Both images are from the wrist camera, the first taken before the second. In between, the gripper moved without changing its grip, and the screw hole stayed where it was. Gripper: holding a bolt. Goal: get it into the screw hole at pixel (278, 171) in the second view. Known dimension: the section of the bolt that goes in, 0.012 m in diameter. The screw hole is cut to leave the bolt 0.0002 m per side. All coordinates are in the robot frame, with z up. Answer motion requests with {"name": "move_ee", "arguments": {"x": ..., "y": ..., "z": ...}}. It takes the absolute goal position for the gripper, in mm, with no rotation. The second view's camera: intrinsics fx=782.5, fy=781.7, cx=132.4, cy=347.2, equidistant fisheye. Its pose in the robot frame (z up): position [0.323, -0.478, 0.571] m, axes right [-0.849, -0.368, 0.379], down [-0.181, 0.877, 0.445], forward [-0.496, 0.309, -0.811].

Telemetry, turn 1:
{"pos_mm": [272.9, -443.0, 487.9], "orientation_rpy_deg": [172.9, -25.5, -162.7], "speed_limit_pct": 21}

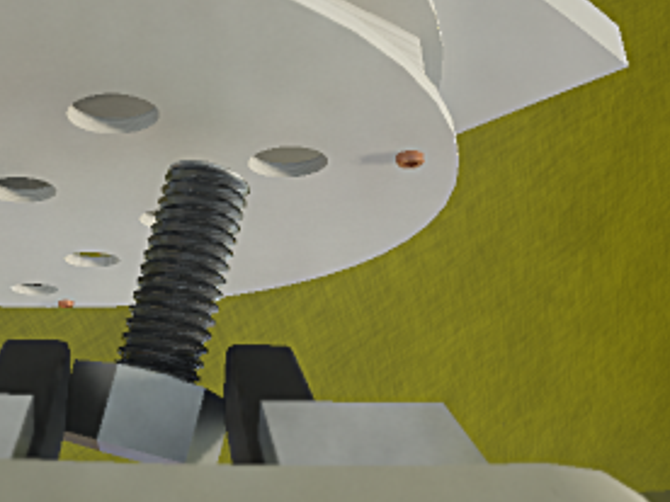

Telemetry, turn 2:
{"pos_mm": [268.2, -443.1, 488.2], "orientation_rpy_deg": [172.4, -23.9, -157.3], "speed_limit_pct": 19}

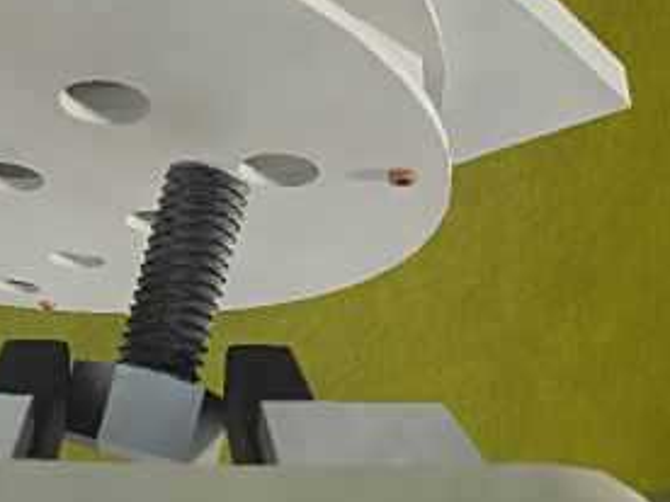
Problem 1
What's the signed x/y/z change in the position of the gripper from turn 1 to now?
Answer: [-4.7, -0.1, 0.3]

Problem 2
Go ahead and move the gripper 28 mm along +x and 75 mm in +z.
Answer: {"name": "move_ee", "arguments": {"x": 296.2, "y": -443.1, "z": 563.2}}

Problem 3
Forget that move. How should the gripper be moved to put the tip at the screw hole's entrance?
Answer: {"name": "move_ee", "arguments": {"x": 253.5, "y": -447.3, "z": 482.5}}
